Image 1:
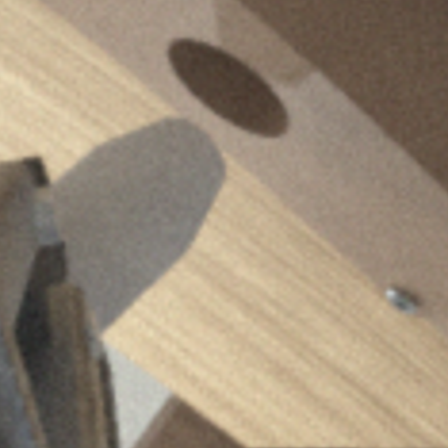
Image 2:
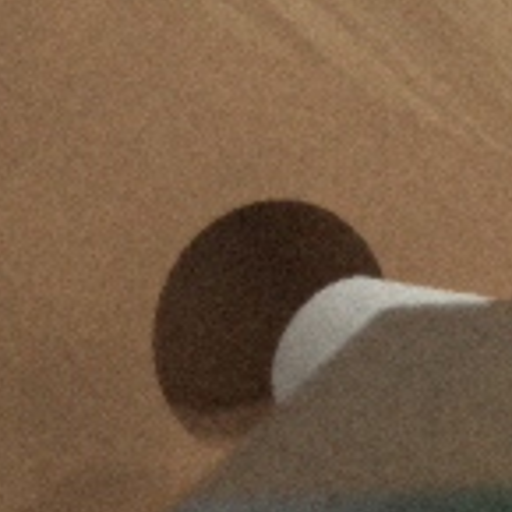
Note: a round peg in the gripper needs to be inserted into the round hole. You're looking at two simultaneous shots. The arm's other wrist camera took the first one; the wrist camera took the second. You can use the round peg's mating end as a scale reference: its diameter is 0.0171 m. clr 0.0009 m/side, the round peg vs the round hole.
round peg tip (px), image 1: [191, 152]
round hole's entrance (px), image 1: [227, 89]
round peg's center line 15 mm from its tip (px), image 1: [113, 224]
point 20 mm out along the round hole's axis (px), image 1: [139, 208]
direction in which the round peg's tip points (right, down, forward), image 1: [0.70, -0.65, 0.30]
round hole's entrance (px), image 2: [277, 333]
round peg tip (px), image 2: [341, 354]
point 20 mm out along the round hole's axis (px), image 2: [442, 391]
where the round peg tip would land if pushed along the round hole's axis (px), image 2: [264, 327]
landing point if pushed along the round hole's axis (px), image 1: [233, 95]
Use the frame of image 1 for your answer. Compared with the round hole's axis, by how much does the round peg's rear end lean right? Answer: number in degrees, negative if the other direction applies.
-9
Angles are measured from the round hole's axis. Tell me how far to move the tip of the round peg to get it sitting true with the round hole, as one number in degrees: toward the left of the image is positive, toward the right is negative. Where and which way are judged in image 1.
9°
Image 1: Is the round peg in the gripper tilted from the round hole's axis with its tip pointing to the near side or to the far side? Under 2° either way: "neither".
far side
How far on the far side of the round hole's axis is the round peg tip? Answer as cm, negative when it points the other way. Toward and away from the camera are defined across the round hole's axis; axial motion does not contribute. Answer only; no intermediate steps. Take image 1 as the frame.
0.0
